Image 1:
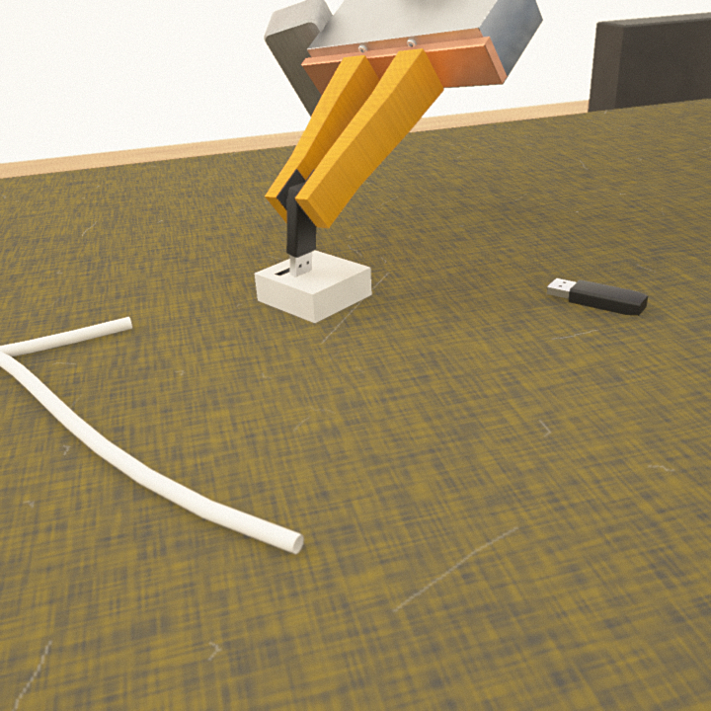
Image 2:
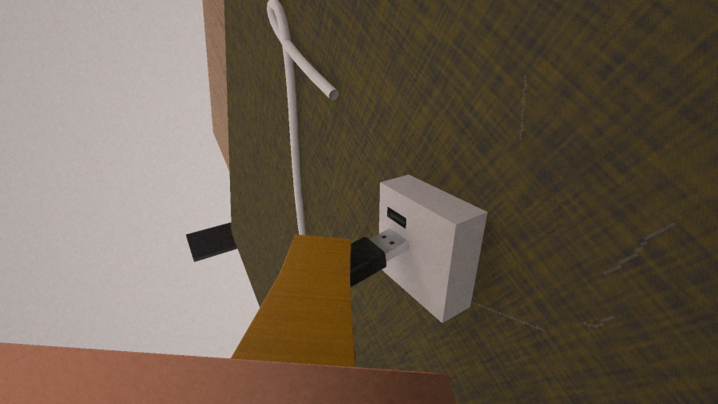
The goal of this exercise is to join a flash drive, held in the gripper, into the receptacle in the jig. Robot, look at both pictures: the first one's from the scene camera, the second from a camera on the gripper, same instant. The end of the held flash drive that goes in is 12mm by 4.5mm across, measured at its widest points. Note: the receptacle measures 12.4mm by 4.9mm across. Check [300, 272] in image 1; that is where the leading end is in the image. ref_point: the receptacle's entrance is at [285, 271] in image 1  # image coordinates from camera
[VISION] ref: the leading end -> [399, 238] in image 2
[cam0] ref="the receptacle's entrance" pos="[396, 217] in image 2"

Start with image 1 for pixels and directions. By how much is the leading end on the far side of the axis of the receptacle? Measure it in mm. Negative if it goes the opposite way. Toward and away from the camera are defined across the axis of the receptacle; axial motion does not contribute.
-4
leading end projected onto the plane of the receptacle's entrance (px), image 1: [300, 273]
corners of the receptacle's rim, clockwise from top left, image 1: [273, 274], [291, 266], [297, 268], [280, 276]
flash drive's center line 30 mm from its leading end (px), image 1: [301, 219]
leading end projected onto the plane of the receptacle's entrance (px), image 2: [400, 238]
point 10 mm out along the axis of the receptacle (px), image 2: [376, 224]
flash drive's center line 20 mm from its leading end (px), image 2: [359, 260]
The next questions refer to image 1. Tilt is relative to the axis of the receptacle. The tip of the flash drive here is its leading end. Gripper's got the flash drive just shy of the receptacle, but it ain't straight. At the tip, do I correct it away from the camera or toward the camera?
Toward
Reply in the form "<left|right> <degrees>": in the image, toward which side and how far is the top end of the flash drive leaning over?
right 5
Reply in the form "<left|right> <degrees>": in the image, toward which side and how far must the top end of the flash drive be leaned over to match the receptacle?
left 5
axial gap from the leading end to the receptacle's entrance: 0 mm
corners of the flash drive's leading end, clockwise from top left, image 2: [390, 227], [408, 240], [409, 249], [390, 236]
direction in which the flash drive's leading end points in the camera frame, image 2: [0.83, -0.38, 0.41]
